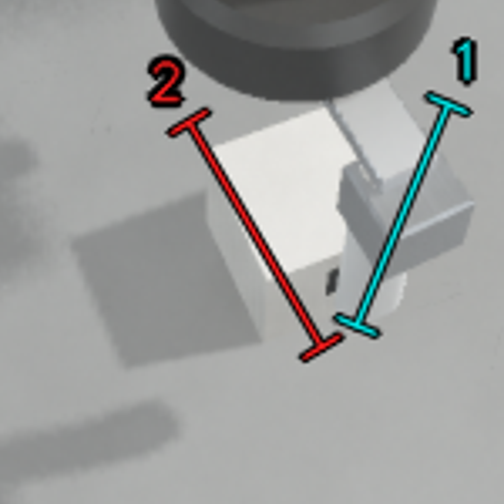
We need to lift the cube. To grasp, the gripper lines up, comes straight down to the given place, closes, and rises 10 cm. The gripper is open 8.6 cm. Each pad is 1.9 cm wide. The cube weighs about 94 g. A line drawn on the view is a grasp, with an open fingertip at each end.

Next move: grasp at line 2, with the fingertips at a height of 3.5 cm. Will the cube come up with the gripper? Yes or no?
Yes
